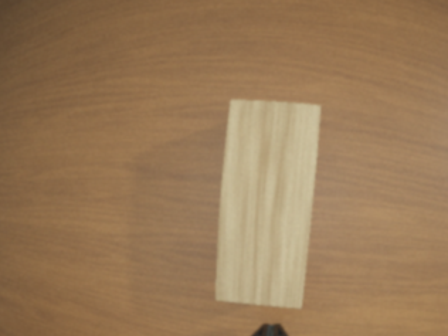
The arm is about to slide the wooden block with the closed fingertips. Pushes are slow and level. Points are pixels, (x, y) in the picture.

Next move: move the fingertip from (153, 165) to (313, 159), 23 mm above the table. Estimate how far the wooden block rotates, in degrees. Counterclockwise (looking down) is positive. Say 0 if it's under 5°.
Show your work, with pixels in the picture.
In the picture, it goes mostly right.
The center of mass is at (268, 203).
The push's line passes above the center of mass.
Pushing right, above the center of mass, turns it clockwise.
Answer: -47
